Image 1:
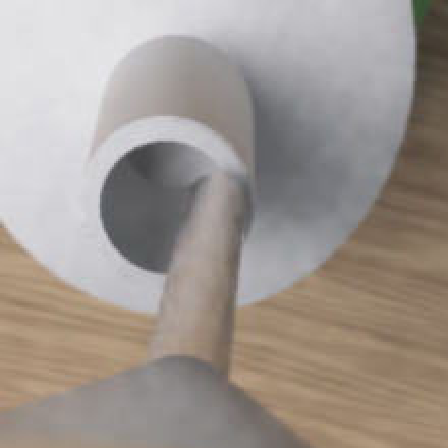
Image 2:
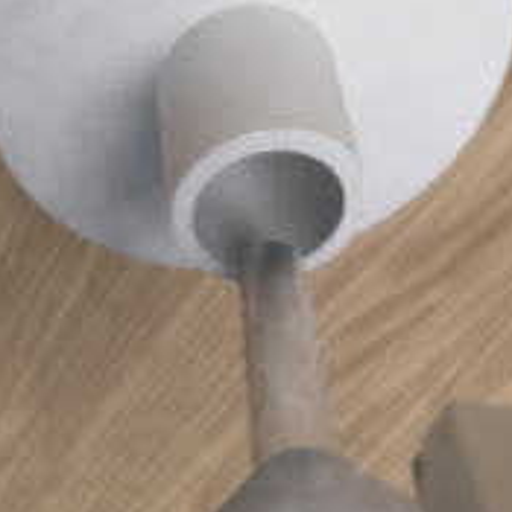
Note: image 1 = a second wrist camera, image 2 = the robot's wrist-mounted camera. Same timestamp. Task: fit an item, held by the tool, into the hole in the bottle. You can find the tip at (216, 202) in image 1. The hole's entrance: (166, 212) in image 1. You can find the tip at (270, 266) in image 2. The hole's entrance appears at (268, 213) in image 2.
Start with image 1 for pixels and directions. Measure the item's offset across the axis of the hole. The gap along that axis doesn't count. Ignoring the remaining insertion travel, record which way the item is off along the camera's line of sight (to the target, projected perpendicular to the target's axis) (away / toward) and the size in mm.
Toward, 3 mm

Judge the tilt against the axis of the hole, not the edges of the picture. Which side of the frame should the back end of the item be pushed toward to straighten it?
Right

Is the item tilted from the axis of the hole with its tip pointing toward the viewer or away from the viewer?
Toward

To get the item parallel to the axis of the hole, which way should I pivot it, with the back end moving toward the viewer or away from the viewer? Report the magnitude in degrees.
4° toward
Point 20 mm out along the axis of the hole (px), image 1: (157, 300)
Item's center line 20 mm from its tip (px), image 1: (198, 301)
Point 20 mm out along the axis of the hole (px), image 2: (290, 335)
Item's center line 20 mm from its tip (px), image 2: (286, 378)
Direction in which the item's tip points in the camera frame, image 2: [0.02, -0.76, 0.65]
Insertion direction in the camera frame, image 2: [-0.02, -0.81, 0.59]
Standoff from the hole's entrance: 2 mm
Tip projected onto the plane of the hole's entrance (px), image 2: (268, 256)
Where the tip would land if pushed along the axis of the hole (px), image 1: (216, 195)
